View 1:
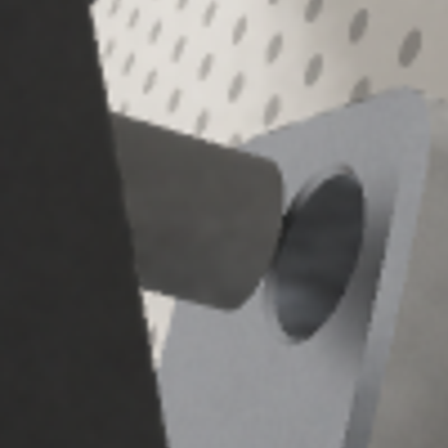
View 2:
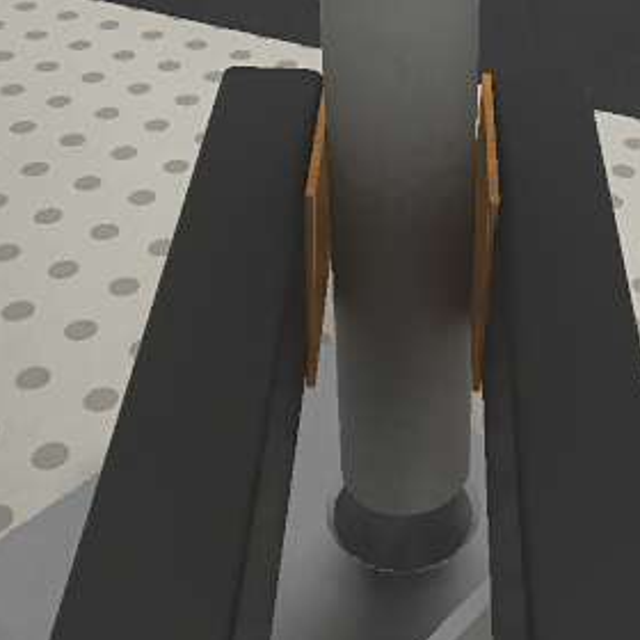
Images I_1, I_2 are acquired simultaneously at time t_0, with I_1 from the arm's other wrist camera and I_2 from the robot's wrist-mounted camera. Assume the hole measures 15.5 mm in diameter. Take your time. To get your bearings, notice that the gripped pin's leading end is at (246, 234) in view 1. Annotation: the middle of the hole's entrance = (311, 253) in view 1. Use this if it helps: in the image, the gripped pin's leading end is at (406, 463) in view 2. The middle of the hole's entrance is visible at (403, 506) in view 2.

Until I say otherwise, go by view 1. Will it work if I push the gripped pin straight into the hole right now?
No. Tilt the gripped pin's rear end 2 degrees toward the top of the picture, pivoting on its tip. Then slide it straight in.
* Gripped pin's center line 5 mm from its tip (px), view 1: (194, 220)
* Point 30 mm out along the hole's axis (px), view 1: (2, 150)
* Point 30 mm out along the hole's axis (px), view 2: (415, 290)
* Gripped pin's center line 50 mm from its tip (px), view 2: (400, 53)
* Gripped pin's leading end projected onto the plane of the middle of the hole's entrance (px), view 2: (403, 508)
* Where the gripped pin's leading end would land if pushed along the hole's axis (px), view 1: (311, 255)
